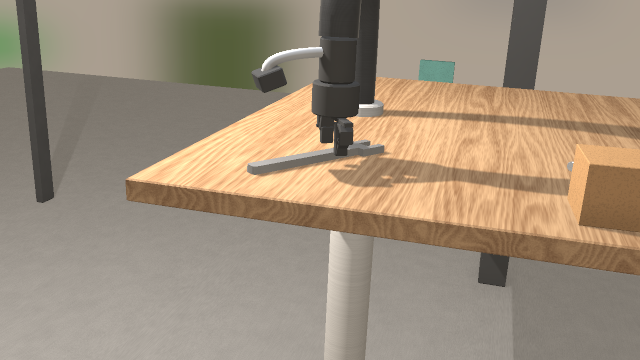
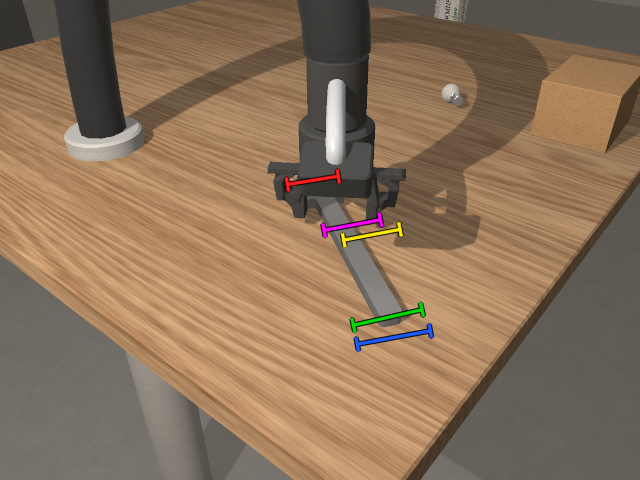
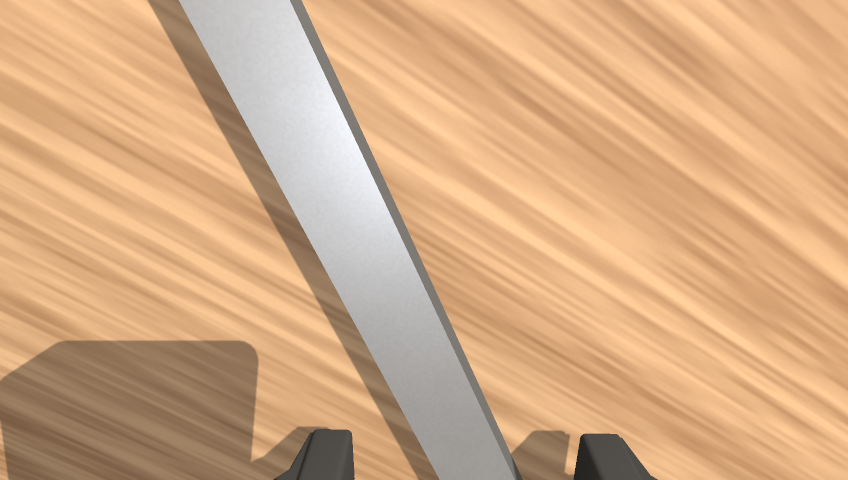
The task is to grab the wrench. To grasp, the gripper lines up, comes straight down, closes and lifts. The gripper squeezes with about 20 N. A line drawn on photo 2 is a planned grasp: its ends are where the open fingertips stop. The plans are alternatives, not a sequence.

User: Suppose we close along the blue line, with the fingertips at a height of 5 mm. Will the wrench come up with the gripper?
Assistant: No

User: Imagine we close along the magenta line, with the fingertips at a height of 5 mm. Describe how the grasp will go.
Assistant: It's held firmly, and lifts cleanly.

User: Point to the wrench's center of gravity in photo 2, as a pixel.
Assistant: (342, 233)
